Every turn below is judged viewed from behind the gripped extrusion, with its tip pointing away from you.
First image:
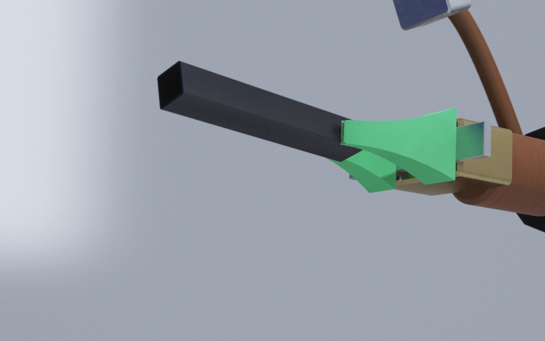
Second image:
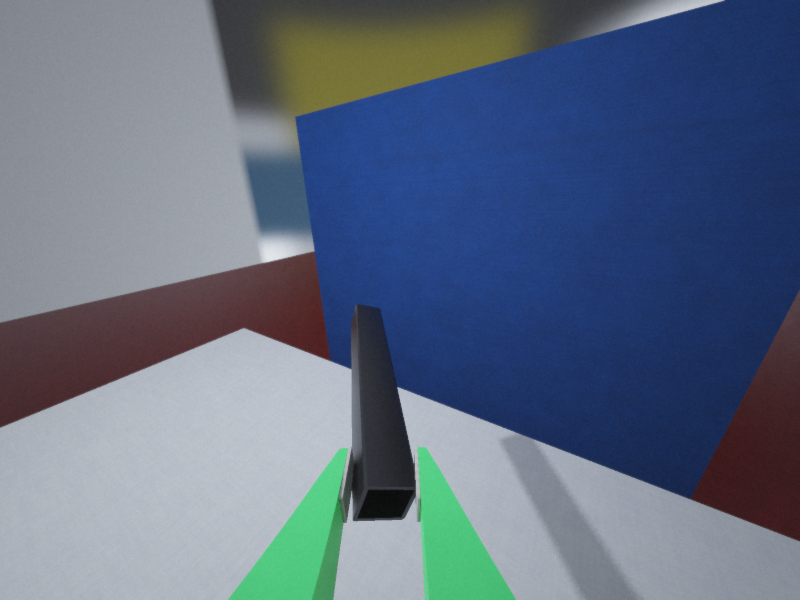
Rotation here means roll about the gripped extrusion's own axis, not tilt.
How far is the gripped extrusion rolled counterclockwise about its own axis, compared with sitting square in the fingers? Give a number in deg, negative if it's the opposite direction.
-18

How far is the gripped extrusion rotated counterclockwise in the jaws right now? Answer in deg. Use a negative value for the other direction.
-18
